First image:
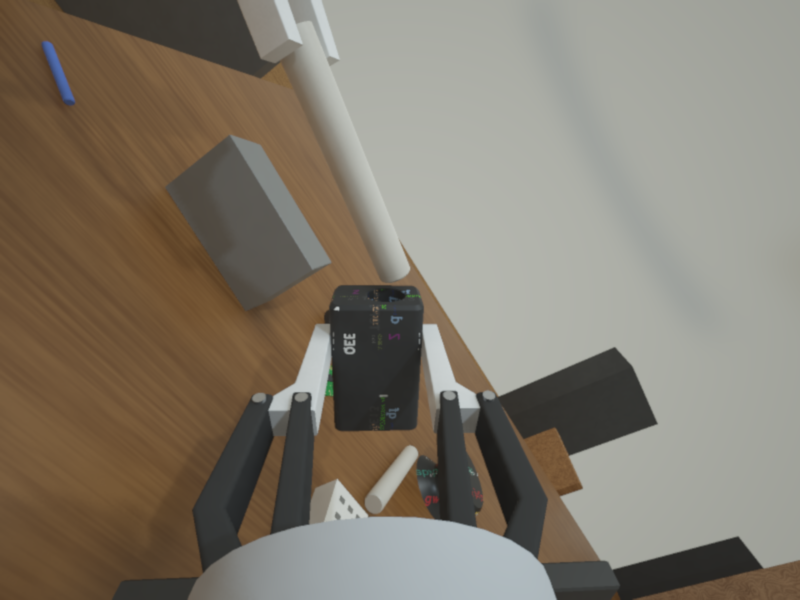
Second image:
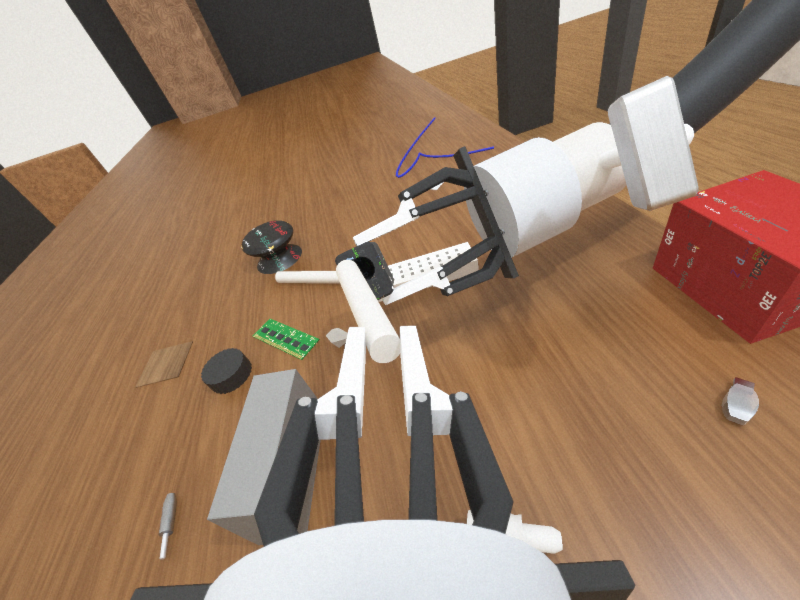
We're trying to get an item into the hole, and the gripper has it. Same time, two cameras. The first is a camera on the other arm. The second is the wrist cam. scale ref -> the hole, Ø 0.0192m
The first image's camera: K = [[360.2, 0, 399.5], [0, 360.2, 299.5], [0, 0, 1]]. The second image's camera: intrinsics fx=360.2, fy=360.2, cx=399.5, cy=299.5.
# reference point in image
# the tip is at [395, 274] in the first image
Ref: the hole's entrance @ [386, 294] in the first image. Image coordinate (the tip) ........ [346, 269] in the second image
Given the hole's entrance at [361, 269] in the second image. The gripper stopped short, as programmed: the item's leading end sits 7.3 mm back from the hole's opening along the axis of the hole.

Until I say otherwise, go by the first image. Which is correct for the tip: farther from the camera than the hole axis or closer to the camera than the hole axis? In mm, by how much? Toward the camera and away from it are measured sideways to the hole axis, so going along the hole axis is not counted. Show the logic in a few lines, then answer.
Tip at [395, 274], hole at [386, 294]
Gap along the axis ≈ 7.3 mm
Pushed straight in, it lands at [395, 288]
Its miss has a component of 6.3 px farther from the camera
Scale that way ≈ 0.67 px/mm
Offset = 6.3 / 0.67 = 9.4 mm
=> farther, 9.4 mm
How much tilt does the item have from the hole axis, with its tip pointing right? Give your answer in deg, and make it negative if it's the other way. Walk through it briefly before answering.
Tip at [395, 274]
50 mm back along its center line: [355, 180]
If it were straight, that would be at [398, 170]
The difference has a component of 42.3 px left
At about 2.22 px/mm, that's 42.3 / 2.22 = 19.1 mm
Its tail end leans asin(19.1 / 50) = 22° that way, so its tip points right
=> 22
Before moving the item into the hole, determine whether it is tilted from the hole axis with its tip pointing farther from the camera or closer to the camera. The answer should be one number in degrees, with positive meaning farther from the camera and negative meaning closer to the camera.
10
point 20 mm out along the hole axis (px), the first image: [386, 254]
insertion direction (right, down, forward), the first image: [-0.03, 0.93, 0.36]
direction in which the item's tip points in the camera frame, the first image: [0.35, 0.80, 0.48]
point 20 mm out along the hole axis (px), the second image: [359, 271]
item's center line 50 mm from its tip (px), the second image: [361, 298]
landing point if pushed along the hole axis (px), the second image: [348, 269]
